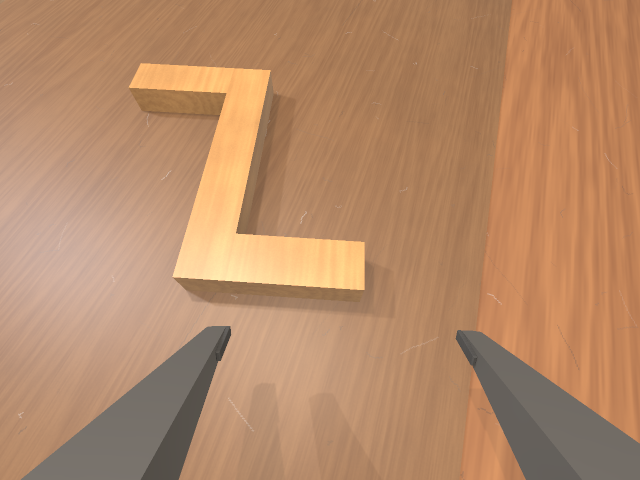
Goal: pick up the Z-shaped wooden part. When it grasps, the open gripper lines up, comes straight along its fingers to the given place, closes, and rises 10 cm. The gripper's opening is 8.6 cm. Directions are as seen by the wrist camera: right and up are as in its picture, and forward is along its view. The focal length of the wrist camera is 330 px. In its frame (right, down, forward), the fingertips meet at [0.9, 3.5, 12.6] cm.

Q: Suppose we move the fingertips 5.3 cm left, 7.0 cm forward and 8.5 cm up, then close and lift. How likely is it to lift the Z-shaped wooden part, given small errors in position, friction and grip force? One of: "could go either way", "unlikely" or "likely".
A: likely

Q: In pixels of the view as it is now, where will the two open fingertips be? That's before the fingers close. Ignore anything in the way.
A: [173, 154] and [317, 157]

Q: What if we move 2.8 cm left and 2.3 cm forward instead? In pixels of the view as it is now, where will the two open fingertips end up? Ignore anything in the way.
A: [182, 315] and [372, 319]
